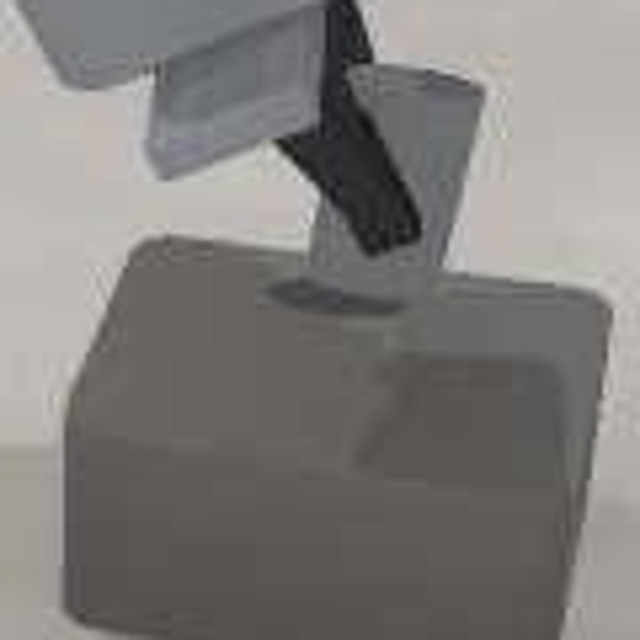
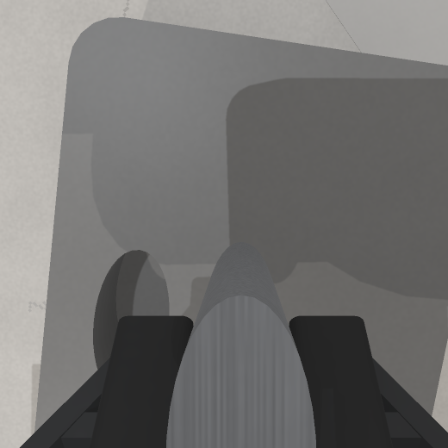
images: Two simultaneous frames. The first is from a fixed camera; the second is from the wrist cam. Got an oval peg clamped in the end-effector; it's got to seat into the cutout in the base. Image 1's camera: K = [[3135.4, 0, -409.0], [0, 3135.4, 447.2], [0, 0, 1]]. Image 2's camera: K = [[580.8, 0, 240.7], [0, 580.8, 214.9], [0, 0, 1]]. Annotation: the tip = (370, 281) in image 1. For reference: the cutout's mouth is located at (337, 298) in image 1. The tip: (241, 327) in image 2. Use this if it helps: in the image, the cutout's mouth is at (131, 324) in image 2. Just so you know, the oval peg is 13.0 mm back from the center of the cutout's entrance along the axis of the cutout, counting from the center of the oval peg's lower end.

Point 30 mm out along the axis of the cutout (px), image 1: (350, 127)
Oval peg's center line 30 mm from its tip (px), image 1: (411, 102)
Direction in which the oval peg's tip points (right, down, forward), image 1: [-0.04, 0.80, 0.59]
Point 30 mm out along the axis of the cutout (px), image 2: (71, 446)
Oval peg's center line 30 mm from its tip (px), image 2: (241, 440)
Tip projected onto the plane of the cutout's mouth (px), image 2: (239, 293)
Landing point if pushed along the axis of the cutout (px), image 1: (364, 354)

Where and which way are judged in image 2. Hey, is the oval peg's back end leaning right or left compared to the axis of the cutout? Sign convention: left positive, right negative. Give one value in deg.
+3

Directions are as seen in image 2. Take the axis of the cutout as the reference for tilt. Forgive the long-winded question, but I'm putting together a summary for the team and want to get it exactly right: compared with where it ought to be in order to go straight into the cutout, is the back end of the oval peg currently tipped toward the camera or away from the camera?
Toward

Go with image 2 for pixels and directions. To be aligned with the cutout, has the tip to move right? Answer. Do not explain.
No

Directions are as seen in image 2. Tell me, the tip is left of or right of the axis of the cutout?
Right

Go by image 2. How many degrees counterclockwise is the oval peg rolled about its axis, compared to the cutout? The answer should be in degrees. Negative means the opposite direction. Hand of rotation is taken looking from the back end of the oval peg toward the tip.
+8

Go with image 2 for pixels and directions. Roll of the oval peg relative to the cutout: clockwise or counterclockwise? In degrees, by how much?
Counterclockwise, 8 degrees

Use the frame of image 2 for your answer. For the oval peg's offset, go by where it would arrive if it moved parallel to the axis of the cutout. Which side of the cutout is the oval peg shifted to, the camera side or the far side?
The camera side, 8 mm.

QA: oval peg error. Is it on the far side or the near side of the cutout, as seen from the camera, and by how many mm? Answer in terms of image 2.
Near side, 8 mm
